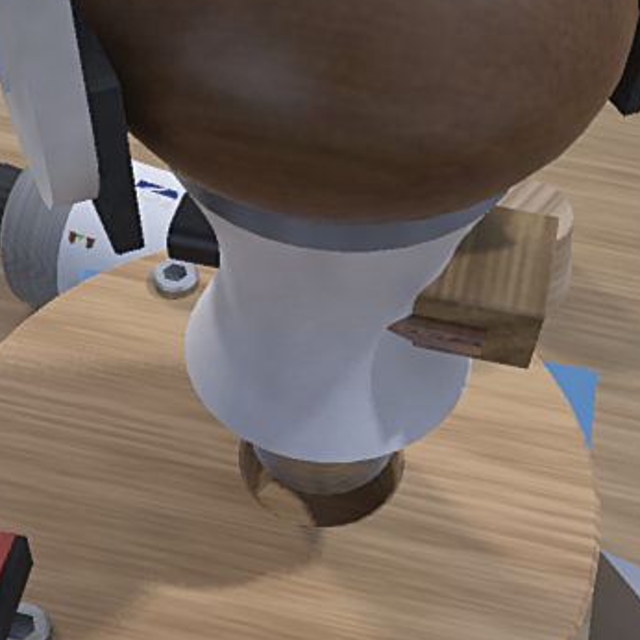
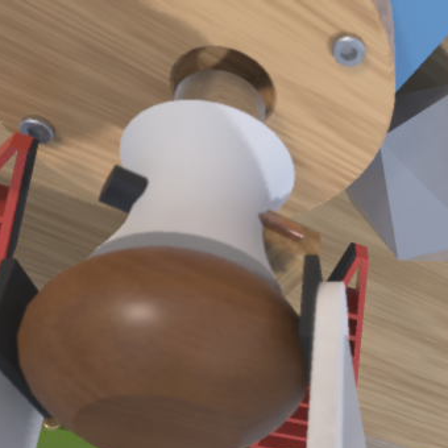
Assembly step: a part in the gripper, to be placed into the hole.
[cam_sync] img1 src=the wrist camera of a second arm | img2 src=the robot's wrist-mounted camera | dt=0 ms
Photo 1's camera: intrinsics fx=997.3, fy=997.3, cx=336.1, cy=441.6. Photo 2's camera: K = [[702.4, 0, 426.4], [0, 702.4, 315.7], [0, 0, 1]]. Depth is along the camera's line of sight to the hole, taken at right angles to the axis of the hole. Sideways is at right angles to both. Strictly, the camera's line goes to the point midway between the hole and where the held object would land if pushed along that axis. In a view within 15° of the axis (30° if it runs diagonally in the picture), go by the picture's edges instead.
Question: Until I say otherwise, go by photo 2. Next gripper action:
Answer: It's lined up and straight, so push it straight in.

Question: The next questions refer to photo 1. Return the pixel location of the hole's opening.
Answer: (321, 456)

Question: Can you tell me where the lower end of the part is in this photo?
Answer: (323, 436)

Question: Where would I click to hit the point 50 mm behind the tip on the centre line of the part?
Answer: (344, 97)

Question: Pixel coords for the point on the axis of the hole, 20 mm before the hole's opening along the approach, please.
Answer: (328, 357)

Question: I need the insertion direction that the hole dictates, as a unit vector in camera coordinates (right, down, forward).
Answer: [-0.05, 0.56, 0.83]

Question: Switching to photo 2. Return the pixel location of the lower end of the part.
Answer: (221, 105)

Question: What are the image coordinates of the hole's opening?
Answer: (223, 91)

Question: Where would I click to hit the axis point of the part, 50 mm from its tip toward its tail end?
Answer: (183, 306)

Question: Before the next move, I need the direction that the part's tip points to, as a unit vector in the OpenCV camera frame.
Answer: [-0.04, -0.82, 0.57]

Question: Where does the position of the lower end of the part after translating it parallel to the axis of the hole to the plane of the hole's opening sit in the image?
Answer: (223, 91)

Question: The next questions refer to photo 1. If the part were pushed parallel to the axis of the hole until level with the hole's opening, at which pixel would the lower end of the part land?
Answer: (321, 456)

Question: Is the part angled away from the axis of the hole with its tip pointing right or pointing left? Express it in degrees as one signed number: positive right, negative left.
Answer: 0
